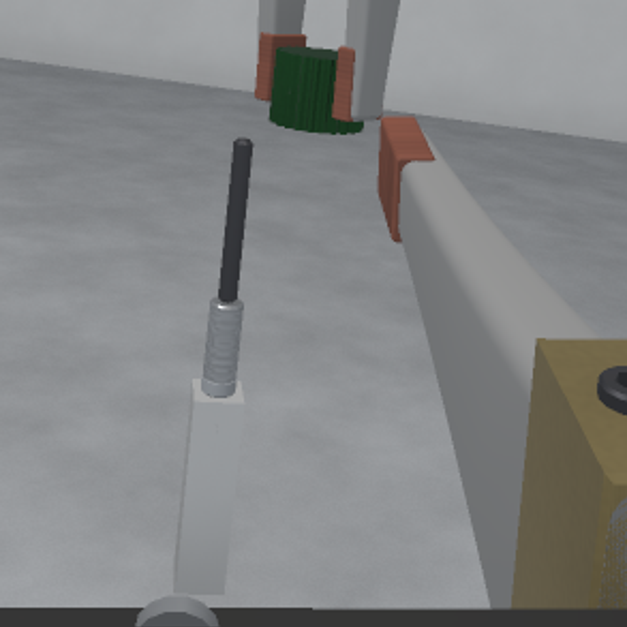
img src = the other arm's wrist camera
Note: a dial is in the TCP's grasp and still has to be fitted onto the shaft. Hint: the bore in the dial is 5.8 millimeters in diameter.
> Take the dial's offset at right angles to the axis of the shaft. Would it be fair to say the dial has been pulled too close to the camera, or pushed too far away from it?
pushed
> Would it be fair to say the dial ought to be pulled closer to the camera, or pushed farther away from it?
pulled
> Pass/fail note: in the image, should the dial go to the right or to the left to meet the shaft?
To the left
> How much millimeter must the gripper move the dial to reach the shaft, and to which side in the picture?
20.1 mm to the left
